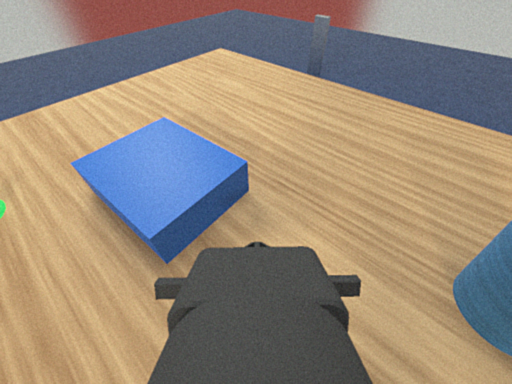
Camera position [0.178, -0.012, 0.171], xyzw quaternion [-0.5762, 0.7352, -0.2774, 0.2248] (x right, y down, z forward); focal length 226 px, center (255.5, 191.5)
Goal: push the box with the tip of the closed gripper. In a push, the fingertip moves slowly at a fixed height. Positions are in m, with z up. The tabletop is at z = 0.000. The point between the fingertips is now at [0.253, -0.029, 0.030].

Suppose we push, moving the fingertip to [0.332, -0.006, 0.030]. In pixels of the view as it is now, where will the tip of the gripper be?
[211, 173]

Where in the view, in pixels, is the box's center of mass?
[165, 177]

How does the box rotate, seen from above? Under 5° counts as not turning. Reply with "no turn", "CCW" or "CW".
CCW

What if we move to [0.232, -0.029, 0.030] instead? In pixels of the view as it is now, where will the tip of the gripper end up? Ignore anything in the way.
[264, 272]

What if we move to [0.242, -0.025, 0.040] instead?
[254, 253]
